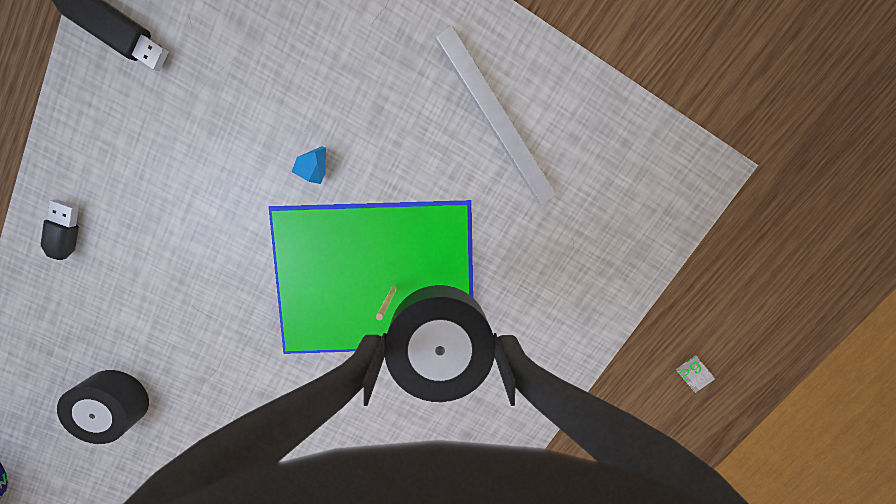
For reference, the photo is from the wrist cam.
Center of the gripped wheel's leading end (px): (439, 332)
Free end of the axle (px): (379, 316)
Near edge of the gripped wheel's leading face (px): (451, 286)
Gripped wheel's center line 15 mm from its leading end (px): (439, 346)
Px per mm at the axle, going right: 2.2
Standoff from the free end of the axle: 12.4 mm
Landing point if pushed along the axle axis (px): (439, 322)
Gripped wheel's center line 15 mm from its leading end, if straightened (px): (438, 346)
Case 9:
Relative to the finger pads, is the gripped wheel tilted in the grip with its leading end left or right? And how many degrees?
Left, 1°
